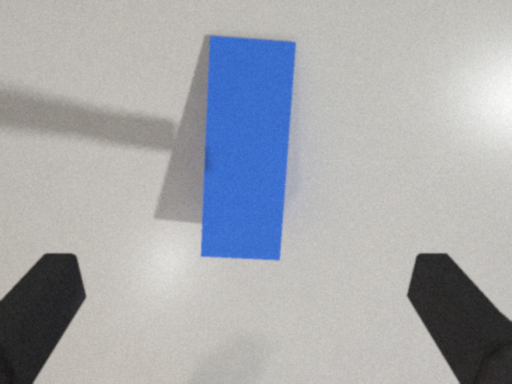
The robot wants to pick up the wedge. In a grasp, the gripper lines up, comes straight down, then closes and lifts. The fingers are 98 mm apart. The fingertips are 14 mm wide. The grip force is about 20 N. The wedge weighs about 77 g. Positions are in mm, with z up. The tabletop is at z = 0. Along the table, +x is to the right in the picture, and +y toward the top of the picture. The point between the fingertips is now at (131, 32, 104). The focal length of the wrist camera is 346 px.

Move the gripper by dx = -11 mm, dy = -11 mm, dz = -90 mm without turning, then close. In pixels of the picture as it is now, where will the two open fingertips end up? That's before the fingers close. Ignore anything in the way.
(138, 188) and (317, 188)

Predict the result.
It's held firmly, and lifts cleanly.

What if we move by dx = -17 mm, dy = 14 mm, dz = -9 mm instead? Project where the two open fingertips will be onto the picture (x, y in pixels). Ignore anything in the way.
(29, 218) and (350, 219)

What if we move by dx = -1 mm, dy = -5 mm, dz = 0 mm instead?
(81, 290) and (402, 289)

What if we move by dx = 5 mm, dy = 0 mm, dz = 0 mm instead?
(99, 276) and (426, 275)

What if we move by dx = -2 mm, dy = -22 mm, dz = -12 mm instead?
(103, 307) and (379, 306)
